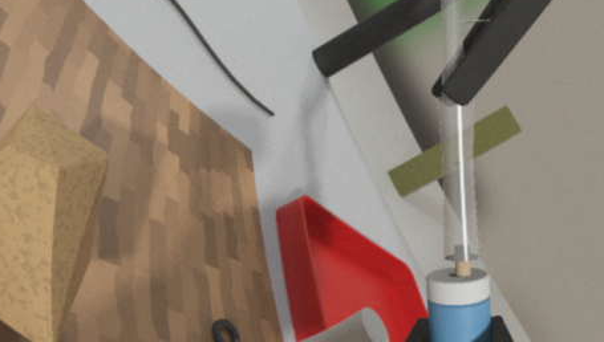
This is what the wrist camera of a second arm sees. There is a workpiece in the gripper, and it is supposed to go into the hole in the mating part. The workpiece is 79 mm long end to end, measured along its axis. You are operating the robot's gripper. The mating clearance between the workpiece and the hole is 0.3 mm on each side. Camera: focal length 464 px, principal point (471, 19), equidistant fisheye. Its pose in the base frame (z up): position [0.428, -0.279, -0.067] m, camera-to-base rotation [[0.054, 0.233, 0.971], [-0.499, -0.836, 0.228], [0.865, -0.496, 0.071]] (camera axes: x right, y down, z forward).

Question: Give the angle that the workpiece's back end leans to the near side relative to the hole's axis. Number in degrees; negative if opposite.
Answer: -0.5
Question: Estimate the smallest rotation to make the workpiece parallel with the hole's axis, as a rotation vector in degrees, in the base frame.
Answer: [0, 0, 0]
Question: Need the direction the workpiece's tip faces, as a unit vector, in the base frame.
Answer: [-0.04, -0.89, -0.46]
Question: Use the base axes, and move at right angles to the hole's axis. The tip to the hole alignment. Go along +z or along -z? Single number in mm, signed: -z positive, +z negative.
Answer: 1
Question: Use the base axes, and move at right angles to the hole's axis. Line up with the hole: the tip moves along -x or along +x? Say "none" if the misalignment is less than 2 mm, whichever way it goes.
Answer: none
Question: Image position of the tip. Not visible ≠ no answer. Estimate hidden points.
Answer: (463, 274)
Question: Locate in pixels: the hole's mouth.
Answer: (457, 274)
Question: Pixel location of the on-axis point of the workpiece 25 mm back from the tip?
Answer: (458, 178)
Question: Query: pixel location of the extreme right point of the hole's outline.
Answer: (465, 274)
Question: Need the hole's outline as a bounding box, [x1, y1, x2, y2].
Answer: [448, 272, 465, 277]
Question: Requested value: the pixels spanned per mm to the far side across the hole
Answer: 1.0
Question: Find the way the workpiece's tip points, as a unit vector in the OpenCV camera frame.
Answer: [0.04, 0.96, -0.28]
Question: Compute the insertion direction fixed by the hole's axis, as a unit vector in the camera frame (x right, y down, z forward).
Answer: [0.05, 0.96, -0.27]
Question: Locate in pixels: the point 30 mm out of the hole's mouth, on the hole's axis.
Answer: (451, 160)
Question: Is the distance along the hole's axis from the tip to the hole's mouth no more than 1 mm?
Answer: Yes
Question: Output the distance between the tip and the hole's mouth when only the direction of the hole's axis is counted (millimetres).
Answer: 0 mm
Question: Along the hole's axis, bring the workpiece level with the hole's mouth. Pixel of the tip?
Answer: (463, 274)
